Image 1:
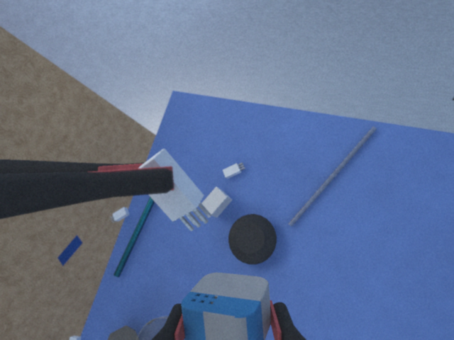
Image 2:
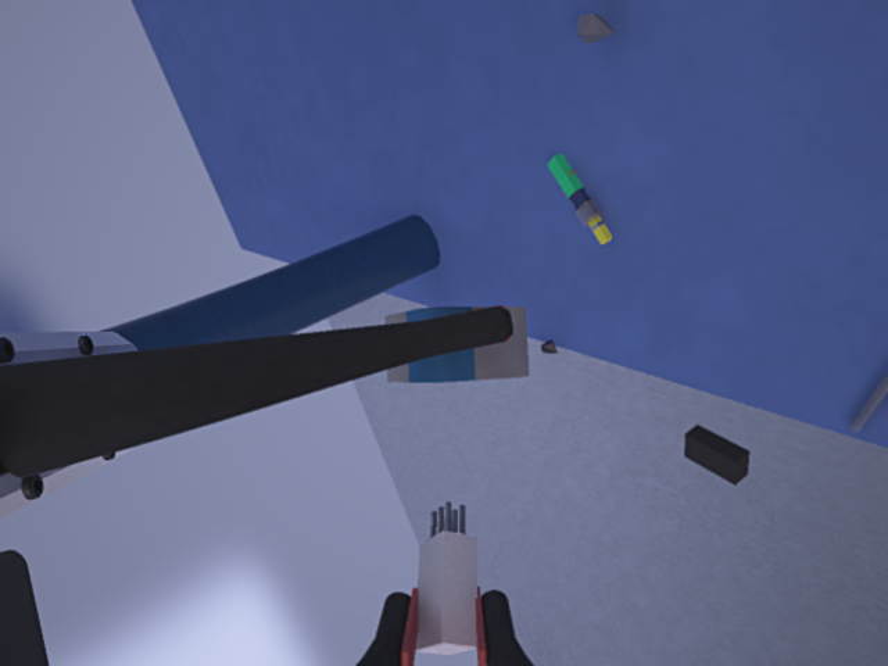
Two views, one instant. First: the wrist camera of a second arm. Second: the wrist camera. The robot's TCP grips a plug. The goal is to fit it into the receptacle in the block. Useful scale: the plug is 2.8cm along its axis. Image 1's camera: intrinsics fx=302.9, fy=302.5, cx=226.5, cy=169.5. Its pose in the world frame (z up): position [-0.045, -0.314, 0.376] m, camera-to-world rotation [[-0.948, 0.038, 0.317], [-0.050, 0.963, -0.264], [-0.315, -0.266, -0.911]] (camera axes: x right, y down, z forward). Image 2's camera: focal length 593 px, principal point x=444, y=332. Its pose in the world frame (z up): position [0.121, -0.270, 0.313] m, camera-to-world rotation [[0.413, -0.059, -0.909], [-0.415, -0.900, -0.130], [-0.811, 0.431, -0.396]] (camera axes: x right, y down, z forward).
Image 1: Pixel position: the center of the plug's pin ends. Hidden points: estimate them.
x=201, y=223
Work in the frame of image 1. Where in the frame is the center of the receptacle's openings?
x=204, y=298
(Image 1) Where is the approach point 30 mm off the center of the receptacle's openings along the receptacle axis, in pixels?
x=196, y=219
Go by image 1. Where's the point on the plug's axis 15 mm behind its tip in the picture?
x=173, y=191
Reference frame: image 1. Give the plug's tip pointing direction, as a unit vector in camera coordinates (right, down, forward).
[0.61, 0.76, 0.22]
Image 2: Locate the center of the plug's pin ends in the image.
x=448, y=508
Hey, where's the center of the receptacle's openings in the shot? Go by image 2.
x=445, y=381
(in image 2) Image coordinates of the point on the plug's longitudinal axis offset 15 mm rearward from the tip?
x=446, y=579
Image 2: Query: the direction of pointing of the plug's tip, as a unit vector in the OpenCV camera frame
[0.02, -0.81, 0.59]
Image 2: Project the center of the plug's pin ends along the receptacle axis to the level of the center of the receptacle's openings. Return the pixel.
x=442, y=381
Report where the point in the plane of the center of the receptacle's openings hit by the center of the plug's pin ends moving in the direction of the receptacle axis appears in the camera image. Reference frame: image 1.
x=208, y=298
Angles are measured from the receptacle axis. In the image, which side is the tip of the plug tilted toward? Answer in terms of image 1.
Right
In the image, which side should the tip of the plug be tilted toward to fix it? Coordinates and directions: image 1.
Left
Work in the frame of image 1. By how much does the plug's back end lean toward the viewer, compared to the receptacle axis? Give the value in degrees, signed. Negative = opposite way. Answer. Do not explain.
4
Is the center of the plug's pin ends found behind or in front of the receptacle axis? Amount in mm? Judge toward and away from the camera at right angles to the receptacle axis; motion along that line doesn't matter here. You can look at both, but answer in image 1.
in front, 0.7 mm
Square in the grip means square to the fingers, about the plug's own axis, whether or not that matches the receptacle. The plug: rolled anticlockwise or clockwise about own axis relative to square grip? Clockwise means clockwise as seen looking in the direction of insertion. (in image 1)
clockwise
